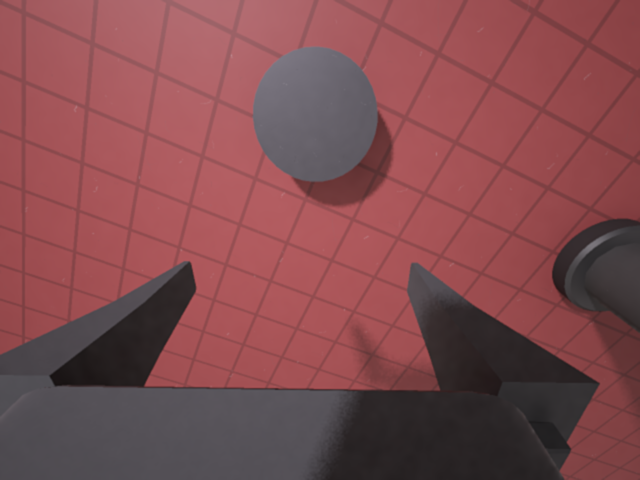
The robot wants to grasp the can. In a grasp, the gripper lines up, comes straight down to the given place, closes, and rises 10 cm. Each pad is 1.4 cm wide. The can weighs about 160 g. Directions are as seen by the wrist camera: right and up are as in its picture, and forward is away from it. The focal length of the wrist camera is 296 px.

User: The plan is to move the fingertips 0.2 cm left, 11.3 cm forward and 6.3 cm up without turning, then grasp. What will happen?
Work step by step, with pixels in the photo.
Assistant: Open fingertips: (252, 178) and (363, 178)
Their height above the table: 2.2 cm
Way in: clear.
The fingers overlap it by 1.3 cm from their tips.
They only catch its edge, so the first finger pushes it aside.
Answer: A finger catches its edge, and pushes it aside.

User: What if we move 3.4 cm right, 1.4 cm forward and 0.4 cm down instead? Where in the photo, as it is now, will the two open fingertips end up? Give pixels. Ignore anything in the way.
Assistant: (282, 280) and (476, 282)

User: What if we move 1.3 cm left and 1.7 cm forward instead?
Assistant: (182, 271) and (370, 272)

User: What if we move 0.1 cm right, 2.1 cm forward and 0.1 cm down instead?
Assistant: (215, 271) and (398, 272)
